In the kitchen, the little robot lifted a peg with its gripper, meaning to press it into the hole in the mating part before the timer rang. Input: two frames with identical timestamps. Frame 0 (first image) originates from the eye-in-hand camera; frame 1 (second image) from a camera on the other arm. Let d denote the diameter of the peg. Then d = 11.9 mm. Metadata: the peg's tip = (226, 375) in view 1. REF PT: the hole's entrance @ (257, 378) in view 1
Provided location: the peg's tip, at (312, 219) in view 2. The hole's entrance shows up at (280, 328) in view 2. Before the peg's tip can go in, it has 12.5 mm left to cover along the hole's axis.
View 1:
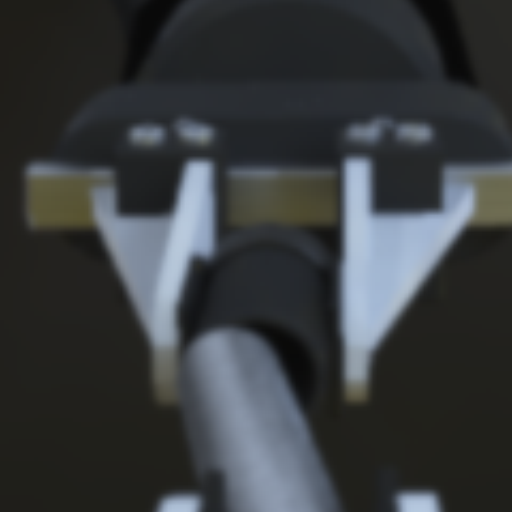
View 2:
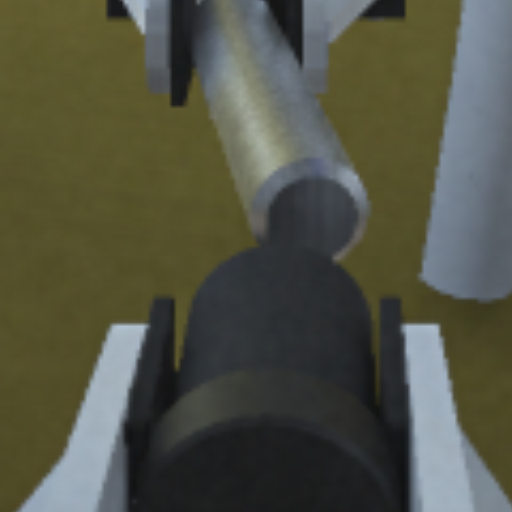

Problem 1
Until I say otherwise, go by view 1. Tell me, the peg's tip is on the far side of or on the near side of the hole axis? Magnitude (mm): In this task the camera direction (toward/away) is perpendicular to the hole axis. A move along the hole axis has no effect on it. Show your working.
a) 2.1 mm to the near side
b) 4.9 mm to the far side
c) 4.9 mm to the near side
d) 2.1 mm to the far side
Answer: View 1: tip at (226, 375), hole at (257, 378)
View 2: tip at (312, 219), hole at (280, 328)
Let g be the gap along the axis, d the offset away from view 1's camera, and s the offset to the right in view 1
s ≈ -3.7 mm
In view 1 it looks 0.0 mm out along the axis: 0.37 g + 0.93 d + 0.02 s = 0.0
In view 2 it looks 10.6 mm out along the axis: 0.44 g - 0.87 d - 0.21 s = 10.6
Solving: g = 12.6 mm, d = -4.9 mm
=> c

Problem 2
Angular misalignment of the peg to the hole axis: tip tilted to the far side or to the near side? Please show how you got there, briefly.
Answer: Tip at (226, 375)
30 mm back along its center line: (262, 479)
If it were straight, that would be at (205, 488)
The difference has a component of 15.2 px to the near side
At about 9.48 px/mm, that's 15.2 / 9.48 = 1.6 mm
Its rear end leans asin(1.6 / 30) = 3° that way, so its tip points to the far side
=> far side

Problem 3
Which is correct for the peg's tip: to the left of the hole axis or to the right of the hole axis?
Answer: left

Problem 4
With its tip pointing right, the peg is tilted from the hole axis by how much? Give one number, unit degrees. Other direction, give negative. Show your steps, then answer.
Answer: Tip at (226, 375)
30 mm back along its center line: (262, 479)
If it were straight, that would be at (205, 488)
The difference has a component of 54.8 px right
At about 10.23 px/mm, that's 54.8 / 10.23 = 5.4 mm
Its rear end leans asin(5.4 / 30) = 10° that way, so its tip points left
=> -10
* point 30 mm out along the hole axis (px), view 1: (242, 484)
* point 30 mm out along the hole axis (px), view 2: (288, 203)
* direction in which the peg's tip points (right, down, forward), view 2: [0.18, 0.25, -0.95]
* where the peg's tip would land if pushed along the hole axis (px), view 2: (310, 273)
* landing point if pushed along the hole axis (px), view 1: (233, 336)
